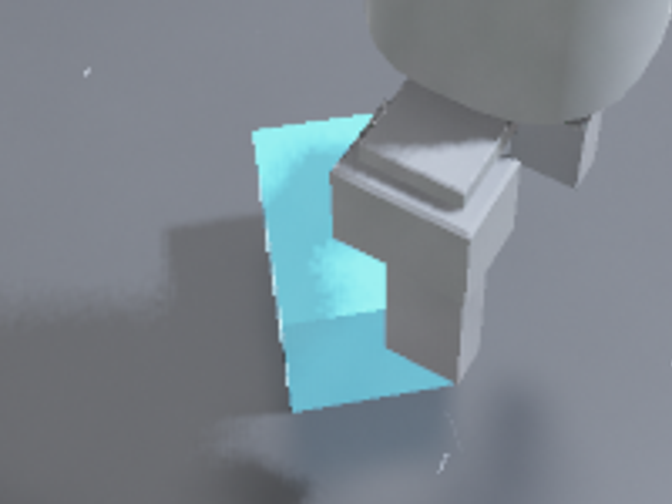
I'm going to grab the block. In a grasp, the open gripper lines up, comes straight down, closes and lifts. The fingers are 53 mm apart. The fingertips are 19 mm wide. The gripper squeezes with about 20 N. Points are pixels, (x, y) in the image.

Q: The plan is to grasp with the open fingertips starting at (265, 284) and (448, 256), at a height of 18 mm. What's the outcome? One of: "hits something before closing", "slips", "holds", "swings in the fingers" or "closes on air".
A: holds
